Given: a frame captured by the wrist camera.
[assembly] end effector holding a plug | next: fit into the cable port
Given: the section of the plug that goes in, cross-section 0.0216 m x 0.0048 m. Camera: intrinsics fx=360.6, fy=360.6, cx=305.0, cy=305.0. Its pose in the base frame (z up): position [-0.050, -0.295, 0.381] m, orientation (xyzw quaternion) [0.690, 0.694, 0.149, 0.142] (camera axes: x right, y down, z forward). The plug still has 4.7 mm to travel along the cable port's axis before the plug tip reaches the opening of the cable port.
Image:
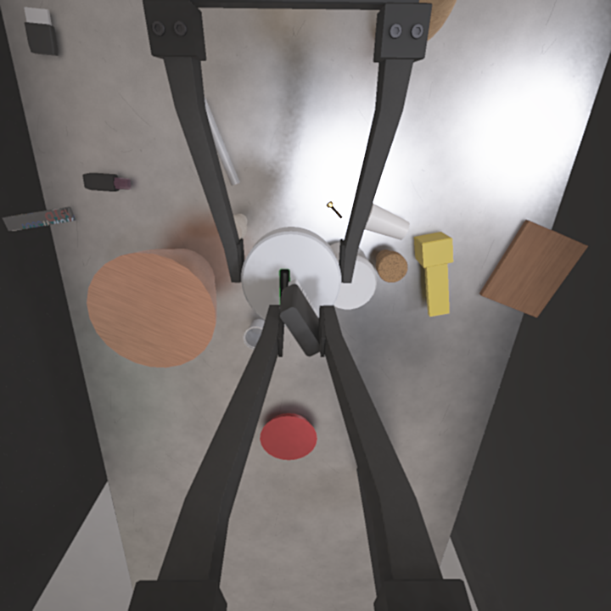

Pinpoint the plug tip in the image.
(303, 298)

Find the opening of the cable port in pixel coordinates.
(284, 289)

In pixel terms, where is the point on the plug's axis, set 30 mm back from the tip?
(301, 325)

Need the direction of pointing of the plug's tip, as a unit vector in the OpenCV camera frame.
[0.01, -0.41, 0.91]

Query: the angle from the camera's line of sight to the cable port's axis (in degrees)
19°

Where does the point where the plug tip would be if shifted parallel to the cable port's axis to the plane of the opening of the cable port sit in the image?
(303, 294)

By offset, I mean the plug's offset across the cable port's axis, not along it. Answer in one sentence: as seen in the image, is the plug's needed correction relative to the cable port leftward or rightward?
Its needed correction is leftward.

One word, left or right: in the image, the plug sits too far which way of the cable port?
right

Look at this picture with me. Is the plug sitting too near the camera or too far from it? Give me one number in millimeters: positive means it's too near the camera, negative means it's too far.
-2.0 mm

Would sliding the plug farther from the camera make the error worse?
Yes

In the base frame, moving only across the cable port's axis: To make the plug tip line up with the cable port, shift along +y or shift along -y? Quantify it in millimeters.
-y, 9.2 mm

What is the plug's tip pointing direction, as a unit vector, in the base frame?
[0.00, 0.02, -1.00]

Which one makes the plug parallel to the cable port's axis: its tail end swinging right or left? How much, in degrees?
right, 1°

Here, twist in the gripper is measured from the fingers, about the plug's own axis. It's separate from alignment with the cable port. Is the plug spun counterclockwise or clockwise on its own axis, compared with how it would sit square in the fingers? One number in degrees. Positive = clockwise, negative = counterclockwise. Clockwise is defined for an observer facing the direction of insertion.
-30

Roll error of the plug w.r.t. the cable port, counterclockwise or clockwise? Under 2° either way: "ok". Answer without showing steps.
counterclockwise

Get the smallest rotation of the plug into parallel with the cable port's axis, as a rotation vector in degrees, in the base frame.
[-1, -3, 0]
